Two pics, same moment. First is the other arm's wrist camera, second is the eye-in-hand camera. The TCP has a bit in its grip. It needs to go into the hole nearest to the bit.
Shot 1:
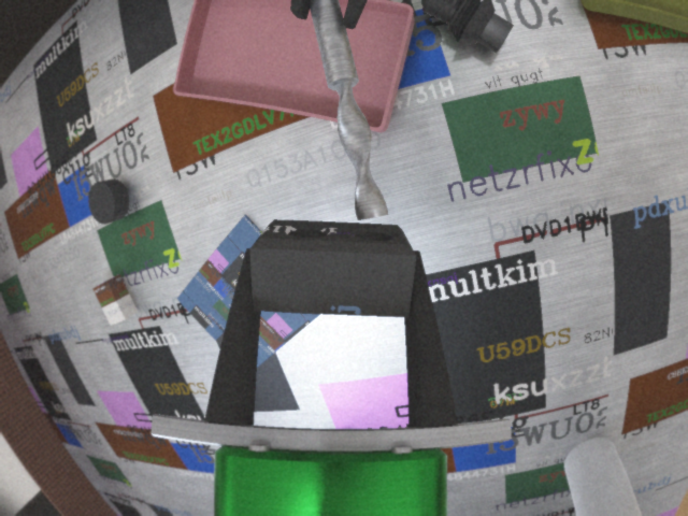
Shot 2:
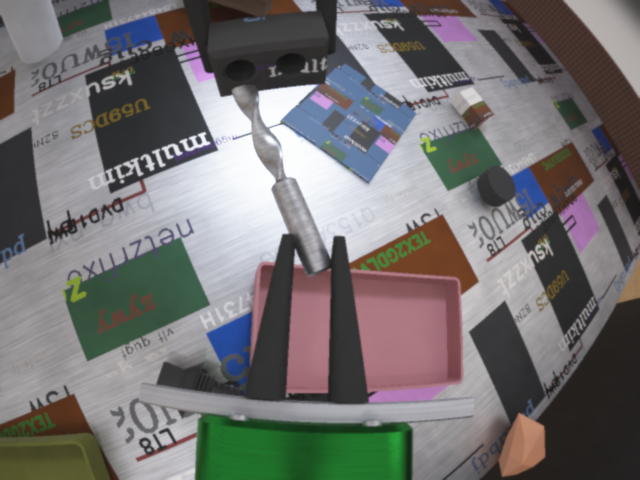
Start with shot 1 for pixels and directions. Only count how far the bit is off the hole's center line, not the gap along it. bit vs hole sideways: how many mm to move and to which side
0.7 mm, right
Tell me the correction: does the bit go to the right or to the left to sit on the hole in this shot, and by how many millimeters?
To the right, 0.7 millimeters
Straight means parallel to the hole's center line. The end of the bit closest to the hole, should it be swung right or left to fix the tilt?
It should be swung left.
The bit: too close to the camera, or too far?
Too far
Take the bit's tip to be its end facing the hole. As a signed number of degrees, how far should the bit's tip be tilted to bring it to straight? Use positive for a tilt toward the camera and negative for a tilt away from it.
-10°
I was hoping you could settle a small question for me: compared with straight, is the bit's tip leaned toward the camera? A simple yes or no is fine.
Yes
